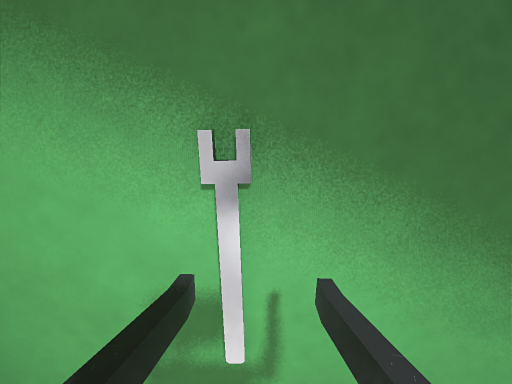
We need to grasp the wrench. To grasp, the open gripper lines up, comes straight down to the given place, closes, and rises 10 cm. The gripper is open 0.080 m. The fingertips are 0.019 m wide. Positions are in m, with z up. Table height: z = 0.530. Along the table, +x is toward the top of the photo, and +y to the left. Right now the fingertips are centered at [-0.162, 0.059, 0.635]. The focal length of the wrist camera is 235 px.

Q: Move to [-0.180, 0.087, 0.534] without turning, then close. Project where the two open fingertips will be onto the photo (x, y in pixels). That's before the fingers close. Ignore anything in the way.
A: [195, 244] and [268, 247]

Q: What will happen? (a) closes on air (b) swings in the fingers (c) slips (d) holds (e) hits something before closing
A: d

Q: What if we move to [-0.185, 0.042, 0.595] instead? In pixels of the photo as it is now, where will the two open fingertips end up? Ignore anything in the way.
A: [229, 282] and [324, 285]

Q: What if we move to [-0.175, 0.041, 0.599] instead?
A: [229, 274] and [326, 277]
